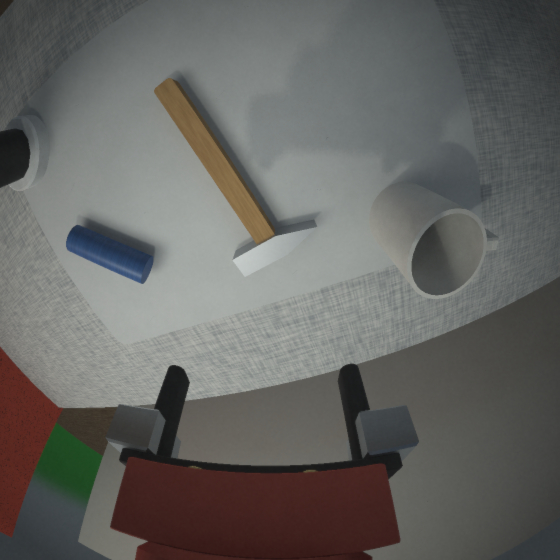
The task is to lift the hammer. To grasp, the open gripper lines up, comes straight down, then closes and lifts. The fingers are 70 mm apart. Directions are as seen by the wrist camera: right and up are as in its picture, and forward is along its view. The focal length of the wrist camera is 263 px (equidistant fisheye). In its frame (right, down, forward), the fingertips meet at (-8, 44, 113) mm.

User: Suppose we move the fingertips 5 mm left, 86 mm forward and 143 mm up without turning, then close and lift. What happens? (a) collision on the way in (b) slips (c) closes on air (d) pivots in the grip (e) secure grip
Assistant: a
